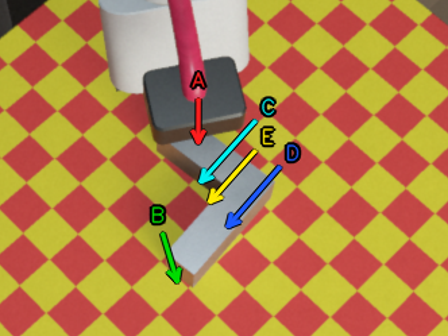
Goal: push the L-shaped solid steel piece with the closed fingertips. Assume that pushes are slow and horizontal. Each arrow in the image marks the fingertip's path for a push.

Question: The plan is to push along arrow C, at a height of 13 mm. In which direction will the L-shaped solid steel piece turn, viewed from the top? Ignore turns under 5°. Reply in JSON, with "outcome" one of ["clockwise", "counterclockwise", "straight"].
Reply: {"outcome": "counterclockwise"}
